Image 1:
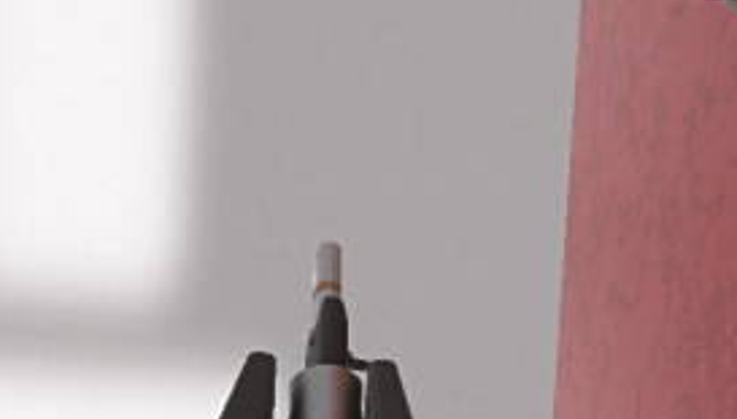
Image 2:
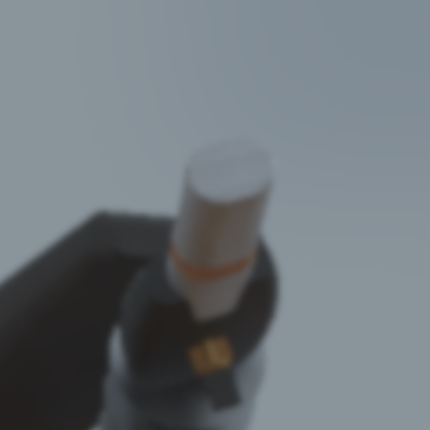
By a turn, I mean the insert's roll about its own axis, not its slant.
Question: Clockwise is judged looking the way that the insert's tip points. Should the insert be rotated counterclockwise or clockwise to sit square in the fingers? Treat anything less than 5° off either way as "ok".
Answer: counterclockwise
